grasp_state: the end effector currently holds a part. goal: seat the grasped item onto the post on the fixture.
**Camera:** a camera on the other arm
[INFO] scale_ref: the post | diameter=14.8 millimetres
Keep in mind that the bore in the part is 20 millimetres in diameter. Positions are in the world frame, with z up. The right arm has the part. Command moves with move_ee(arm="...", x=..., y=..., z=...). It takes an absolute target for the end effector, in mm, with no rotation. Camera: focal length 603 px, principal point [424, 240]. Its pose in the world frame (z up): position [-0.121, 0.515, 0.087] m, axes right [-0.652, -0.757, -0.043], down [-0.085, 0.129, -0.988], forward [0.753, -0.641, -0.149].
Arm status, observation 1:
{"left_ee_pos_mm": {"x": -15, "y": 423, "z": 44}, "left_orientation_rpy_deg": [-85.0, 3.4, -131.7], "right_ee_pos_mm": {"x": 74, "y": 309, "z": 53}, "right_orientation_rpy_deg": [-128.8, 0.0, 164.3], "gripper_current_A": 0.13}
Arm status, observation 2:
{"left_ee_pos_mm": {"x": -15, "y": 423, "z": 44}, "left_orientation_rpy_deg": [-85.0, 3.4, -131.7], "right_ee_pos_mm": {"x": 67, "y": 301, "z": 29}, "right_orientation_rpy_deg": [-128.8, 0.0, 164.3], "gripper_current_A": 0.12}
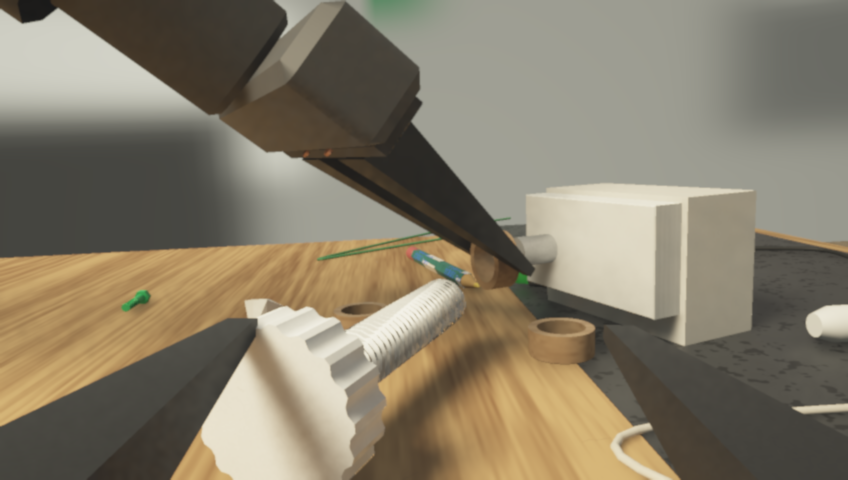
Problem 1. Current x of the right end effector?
67 mm

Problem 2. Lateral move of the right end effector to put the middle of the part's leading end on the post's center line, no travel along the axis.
move_ee(arm="right", x=77, y=298, z=29)

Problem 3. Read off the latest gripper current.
0.12 A

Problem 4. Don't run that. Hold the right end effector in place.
move_ee(arm="right", x=67, y=301, z=29)
